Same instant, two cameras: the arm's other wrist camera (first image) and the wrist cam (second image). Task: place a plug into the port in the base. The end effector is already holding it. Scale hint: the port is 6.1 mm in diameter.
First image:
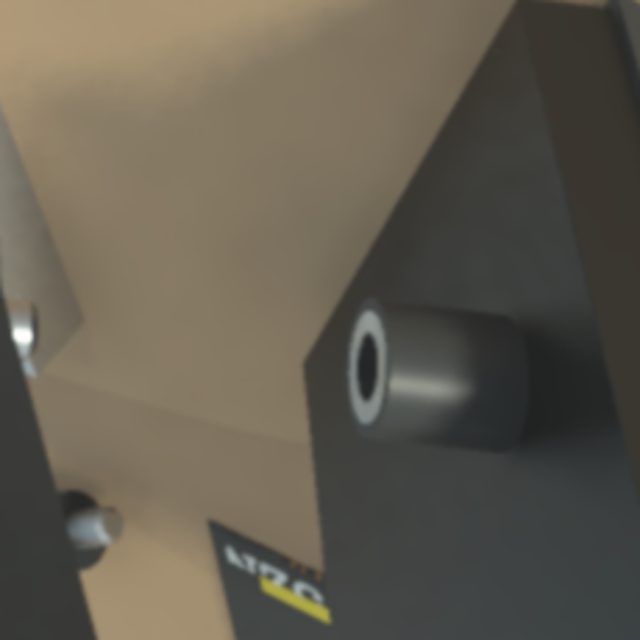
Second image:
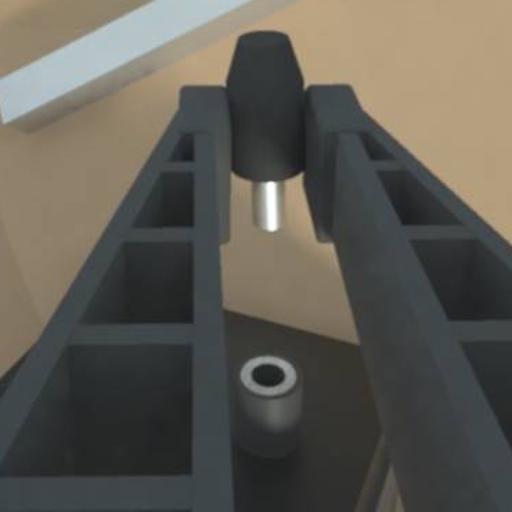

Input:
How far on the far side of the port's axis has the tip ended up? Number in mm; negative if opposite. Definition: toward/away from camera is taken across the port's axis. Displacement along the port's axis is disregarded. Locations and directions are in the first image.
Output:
-0.6
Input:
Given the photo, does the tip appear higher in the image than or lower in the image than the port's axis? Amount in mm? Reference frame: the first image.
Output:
0.4 mm lower
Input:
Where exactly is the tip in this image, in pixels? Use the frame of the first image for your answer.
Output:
(36, 330)
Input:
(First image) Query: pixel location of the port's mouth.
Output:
(367, 367)
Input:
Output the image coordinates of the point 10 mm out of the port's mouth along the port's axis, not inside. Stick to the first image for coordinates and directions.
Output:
(256, 353)
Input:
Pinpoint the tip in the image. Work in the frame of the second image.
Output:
(269, 225)
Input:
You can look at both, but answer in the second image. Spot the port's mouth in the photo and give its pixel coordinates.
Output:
(268, 375)
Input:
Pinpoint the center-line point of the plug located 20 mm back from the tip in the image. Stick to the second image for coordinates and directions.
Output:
(265, 112)
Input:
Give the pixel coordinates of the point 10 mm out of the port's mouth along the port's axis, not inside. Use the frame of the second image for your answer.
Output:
(268, 326)
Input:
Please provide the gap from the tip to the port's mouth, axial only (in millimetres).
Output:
29.7
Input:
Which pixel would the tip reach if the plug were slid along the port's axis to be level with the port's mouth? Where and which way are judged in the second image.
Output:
(268, 378)
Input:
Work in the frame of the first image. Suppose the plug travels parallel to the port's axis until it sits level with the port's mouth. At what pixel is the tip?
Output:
(370, 371)
